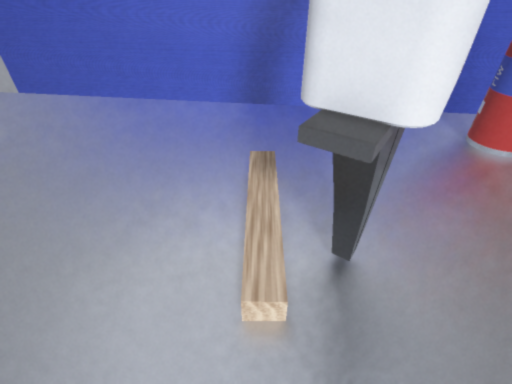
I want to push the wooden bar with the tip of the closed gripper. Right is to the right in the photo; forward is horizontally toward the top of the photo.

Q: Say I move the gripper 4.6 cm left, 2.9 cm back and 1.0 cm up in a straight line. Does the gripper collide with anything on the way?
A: Yes.
